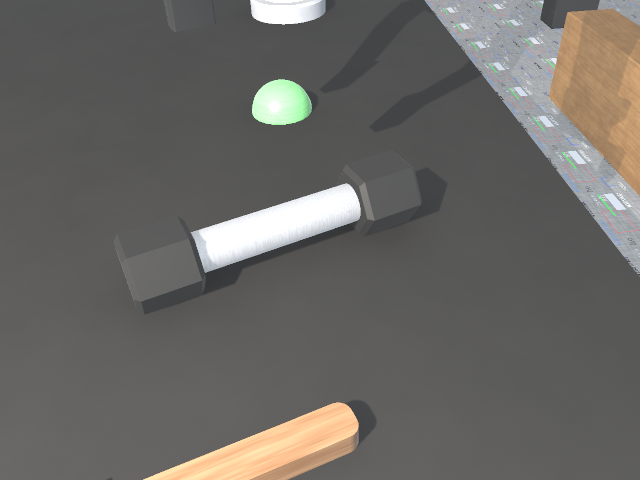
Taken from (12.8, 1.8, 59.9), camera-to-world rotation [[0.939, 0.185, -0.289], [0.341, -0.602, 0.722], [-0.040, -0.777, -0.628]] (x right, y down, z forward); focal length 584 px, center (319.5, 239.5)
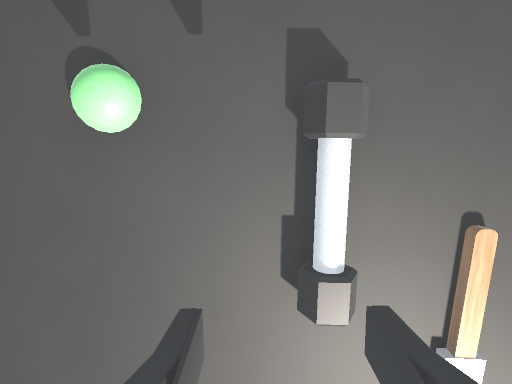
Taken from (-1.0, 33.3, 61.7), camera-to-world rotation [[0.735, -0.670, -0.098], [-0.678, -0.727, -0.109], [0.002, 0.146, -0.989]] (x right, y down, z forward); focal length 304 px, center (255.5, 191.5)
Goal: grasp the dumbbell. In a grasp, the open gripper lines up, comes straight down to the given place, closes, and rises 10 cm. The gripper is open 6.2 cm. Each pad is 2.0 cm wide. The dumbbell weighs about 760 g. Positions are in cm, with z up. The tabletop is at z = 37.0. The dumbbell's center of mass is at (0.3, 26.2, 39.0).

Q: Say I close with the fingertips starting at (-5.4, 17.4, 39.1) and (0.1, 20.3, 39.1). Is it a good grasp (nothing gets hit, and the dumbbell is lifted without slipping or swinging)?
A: No
